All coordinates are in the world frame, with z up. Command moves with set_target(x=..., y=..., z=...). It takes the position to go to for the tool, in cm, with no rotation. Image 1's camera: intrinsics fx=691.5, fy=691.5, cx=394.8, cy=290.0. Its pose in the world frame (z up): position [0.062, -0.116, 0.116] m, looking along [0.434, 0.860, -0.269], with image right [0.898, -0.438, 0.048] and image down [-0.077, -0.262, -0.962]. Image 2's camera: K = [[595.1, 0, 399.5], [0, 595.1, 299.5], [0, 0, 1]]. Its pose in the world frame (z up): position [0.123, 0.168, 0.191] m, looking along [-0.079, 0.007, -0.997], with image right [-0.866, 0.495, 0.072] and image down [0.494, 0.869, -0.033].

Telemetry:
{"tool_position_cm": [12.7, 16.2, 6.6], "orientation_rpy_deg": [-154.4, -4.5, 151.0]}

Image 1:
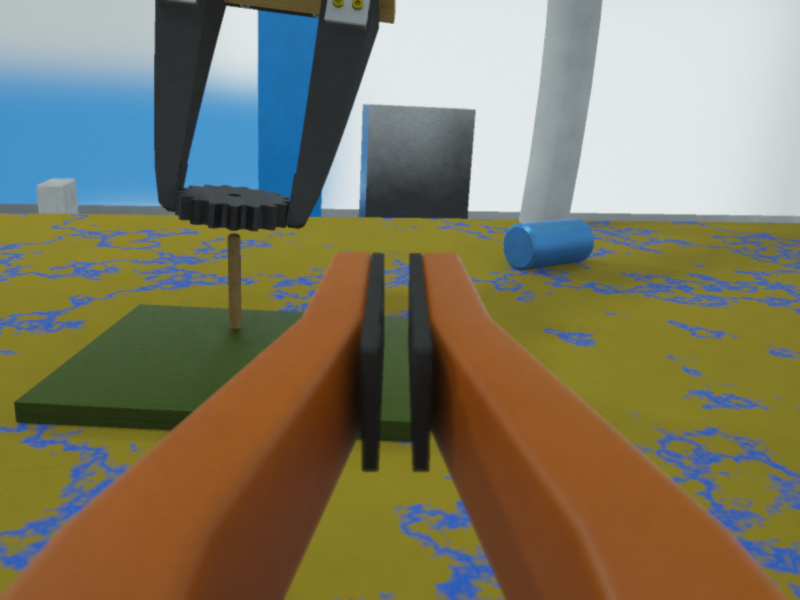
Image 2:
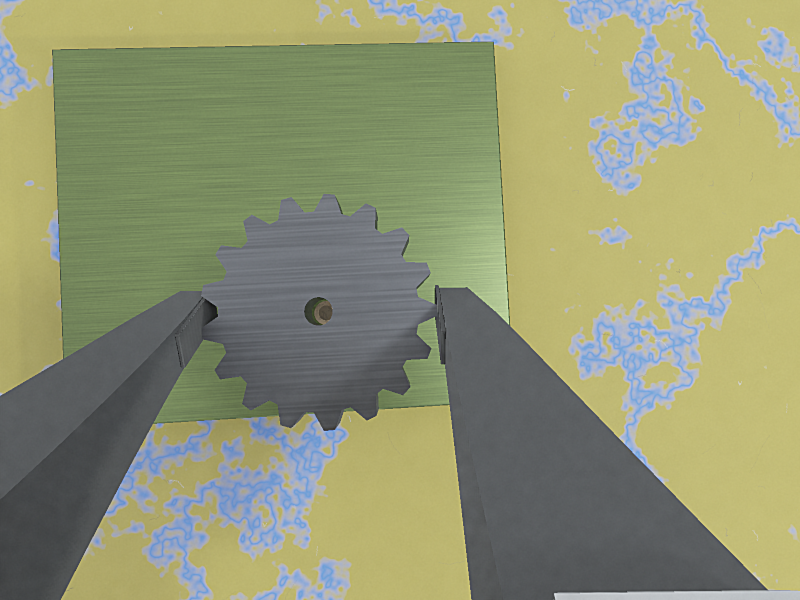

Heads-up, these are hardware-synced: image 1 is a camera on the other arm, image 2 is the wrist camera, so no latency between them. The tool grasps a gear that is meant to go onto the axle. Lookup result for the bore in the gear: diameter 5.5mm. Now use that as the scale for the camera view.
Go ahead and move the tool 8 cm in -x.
set_target(x=4.7, y=16.2, z=6.6)
